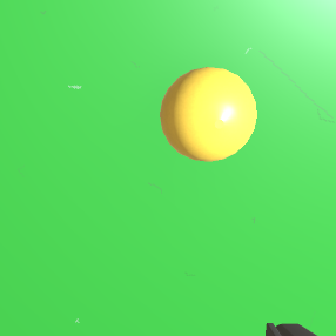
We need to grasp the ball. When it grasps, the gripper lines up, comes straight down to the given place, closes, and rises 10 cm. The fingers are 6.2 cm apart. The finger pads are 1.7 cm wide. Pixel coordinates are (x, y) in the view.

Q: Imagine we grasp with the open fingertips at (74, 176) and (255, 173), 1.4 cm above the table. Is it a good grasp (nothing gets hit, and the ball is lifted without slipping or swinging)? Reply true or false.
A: false
